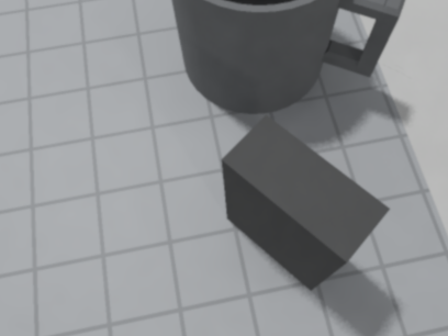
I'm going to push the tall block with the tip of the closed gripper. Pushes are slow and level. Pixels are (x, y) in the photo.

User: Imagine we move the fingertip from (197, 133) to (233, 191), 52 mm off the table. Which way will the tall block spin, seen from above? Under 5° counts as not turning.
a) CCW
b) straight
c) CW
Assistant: a
